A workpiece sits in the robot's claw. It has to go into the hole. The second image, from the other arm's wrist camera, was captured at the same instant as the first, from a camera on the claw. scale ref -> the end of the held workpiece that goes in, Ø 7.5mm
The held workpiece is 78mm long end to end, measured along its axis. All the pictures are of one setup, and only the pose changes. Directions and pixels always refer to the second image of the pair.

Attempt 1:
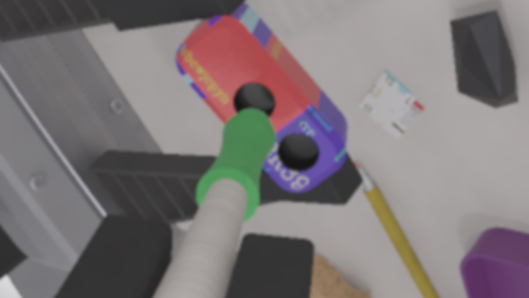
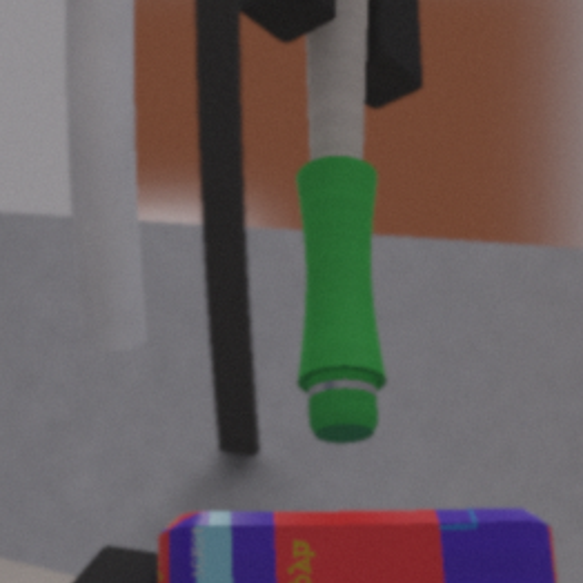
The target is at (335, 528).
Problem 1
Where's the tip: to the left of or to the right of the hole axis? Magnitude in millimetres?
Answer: 1 mm right

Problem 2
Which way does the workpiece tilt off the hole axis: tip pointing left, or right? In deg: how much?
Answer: 0°
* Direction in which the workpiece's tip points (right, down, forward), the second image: [0.12, 0.88, -0.45]

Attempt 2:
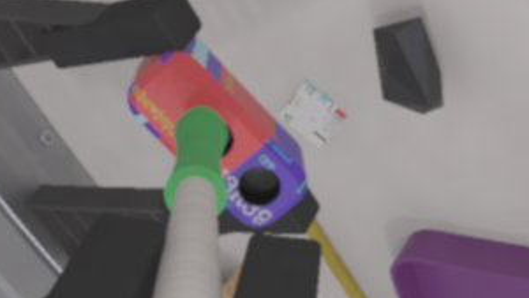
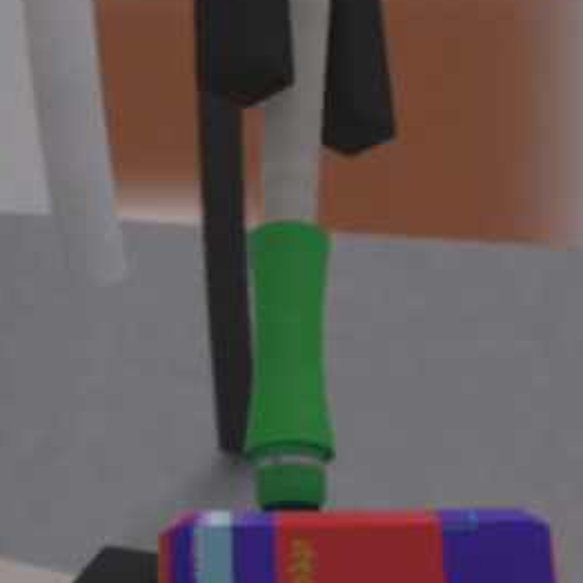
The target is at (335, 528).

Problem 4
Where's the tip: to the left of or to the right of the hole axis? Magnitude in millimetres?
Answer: 5 mm left

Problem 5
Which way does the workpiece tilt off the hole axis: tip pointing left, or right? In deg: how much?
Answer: 0°
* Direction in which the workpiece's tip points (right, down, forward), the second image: [0.11, 0.88, -0.46]

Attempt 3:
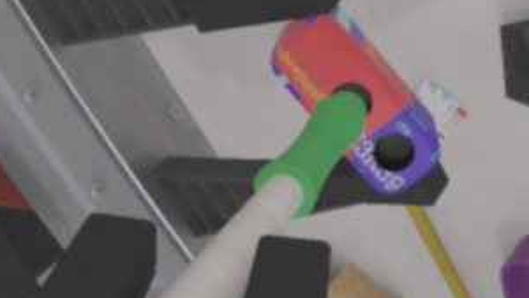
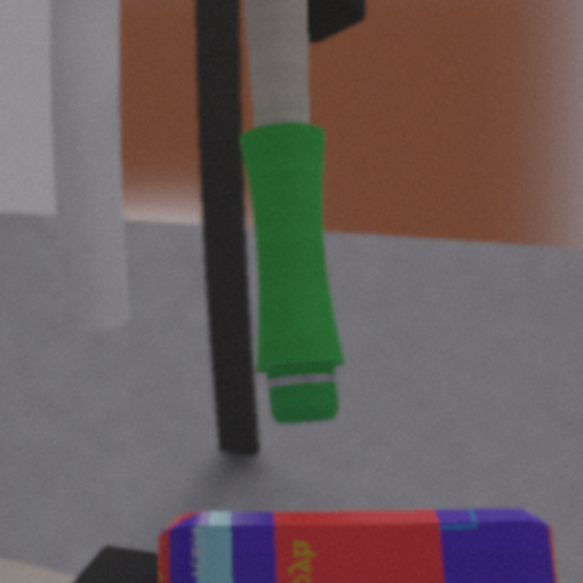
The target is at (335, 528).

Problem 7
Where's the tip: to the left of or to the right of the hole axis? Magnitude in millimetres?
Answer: 3 mm left

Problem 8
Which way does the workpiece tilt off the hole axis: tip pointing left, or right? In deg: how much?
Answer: 4° right
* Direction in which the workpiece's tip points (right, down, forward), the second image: [0.12, 0.98, -0.16]
